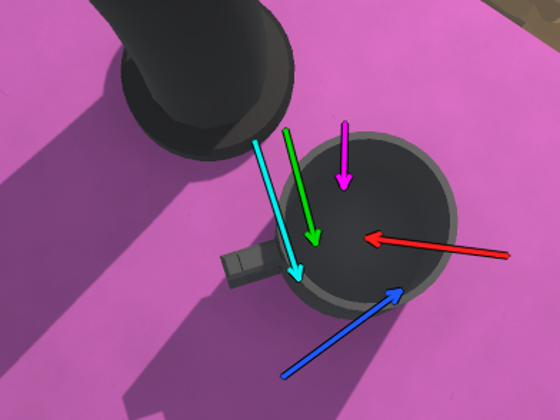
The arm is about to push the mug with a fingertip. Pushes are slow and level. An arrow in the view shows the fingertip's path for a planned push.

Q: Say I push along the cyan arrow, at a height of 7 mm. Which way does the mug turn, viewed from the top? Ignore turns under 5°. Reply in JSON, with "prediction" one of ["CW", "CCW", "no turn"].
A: {"prediction": "CCW"}
